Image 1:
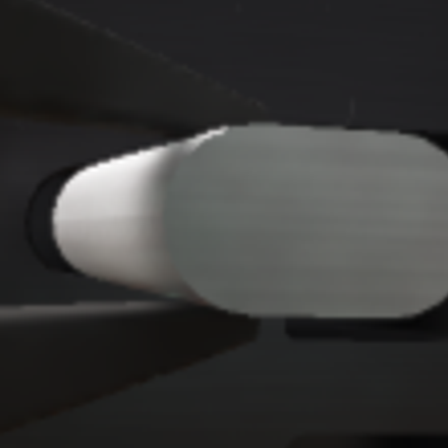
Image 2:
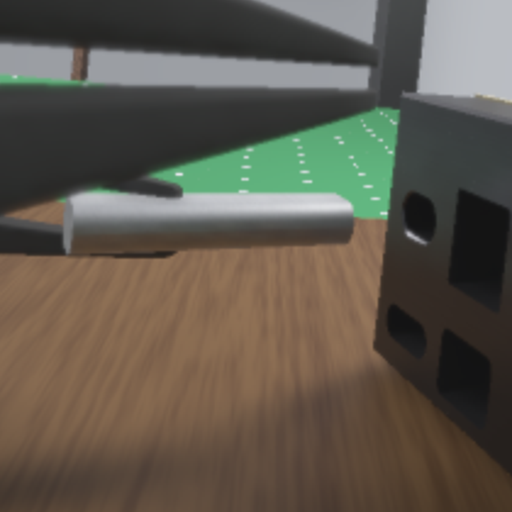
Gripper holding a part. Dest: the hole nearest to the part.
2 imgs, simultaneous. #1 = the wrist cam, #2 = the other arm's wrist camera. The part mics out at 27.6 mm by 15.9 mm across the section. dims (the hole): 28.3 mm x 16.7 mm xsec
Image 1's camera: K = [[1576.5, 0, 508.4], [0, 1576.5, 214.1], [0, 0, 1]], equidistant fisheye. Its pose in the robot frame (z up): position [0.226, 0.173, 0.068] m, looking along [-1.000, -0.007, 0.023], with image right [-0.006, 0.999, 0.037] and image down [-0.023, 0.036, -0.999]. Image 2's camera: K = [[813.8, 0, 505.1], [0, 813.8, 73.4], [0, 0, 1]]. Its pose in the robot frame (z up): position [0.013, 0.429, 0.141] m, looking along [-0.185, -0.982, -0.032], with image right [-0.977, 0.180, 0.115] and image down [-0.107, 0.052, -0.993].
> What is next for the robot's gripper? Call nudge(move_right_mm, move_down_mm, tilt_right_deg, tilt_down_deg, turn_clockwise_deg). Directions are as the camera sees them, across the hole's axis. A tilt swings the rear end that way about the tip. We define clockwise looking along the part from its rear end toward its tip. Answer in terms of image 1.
nudge(-0.1, 0.0, 0, 0, 0)
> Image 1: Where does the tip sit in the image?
(151,223)
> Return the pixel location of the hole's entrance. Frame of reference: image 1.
(118,224)
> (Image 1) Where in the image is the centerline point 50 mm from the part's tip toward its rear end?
(225,223)
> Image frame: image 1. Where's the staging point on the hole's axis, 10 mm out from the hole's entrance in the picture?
(127,224)
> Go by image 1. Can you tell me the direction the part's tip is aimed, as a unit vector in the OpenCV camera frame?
[-0.38, 0.01, 0.93]
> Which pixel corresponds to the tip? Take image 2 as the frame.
(339,218)
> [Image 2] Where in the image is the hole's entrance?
(418,217)
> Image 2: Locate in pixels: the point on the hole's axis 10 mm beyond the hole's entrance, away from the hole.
(395,217)
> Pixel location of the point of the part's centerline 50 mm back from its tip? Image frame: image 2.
(201,221)
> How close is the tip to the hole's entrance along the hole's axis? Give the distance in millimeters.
32.9 mm
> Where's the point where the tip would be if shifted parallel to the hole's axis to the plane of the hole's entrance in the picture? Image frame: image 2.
(418,217)
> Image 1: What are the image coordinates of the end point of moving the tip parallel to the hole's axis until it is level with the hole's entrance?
(118,224)
